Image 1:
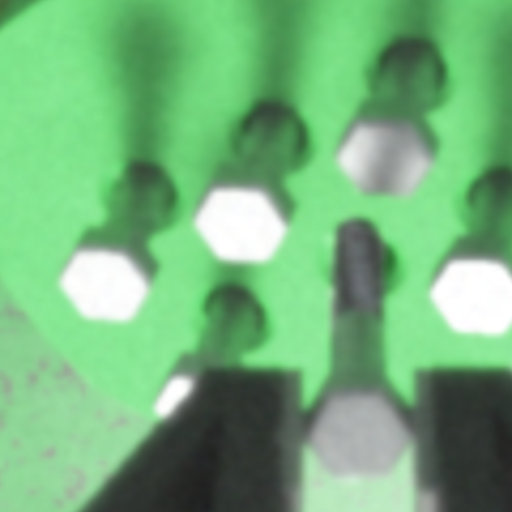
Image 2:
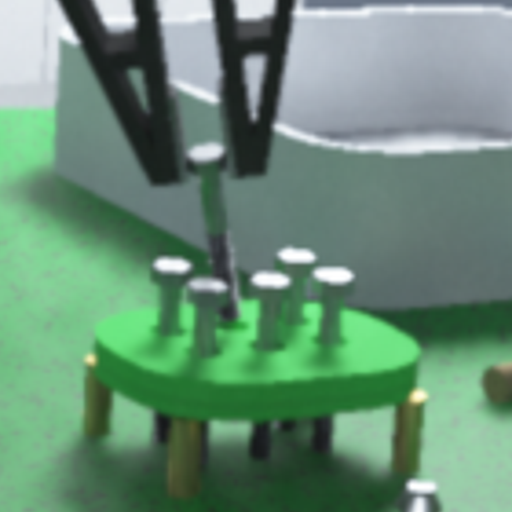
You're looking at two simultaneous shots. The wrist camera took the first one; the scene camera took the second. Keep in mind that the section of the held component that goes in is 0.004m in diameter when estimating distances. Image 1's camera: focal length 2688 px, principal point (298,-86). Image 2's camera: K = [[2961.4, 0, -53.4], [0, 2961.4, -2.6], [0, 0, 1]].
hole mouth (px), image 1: (362,263)
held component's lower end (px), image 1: (357,238)
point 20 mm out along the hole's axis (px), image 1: (311,432)
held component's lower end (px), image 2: (230,317)
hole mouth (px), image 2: (231,325)
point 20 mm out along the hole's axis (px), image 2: (238,211)
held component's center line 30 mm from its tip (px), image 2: (206,156)
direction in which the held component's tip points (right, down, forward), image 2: [0.16, 0.93, 0.34]
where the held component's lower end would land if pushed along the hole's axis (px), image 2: (229,331)
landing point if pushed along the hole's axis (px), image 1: (362,220)

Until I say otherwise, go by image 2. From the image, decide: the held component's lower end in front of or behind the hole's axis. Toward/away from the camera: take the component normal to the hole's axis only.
in front

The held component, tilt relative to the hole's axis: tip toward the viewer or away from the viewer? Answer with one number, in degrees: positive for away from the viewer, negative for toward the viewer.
+11

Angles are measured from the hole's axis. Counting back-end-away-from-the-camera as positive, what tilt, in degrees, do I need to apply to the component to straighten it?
11 degrees

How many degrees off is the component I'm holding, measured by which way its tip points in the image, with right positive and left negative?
11°

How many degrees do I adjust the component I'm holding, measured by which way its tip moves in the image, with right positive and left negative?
-11°
